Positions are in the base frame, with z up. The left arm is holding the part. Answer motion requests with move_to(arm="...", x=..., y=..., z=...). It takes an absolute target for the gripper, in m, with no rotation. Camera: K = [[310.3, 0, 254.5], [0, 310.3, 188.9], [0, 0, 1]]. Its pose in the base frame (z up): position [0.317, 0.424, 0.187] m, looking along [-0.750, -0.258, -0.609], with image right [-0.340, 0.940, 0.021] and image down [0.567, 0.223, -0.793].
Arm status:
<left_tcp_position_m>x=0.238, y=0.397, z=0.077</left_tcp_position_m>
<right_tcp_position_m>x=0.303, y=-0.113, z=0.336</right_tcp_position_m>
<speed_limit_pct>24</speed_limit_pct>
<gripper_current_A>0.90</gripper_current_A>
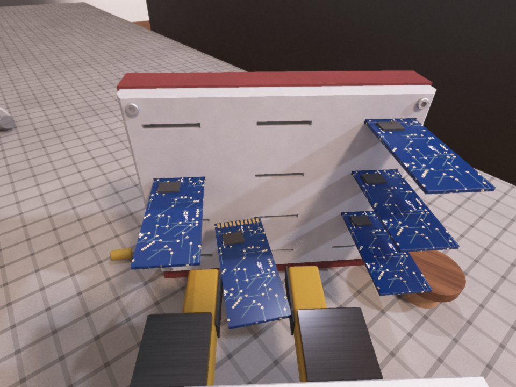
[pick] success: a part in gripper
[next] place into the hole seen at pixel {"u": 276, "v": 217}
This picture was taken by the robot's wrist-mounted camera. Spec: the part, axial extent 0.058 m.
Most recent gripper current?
0.90 A
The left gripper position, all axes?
x=0.238, y=0.397, z=0.077
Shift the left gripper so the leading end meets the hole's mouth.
move_to(arm="left", x=0.222, y=0.414, z=0.072)
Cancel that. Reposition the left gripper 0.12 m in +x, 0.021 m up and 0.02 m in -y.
move_to(arm="left", x=0.358, y=0.377, z=0.098)
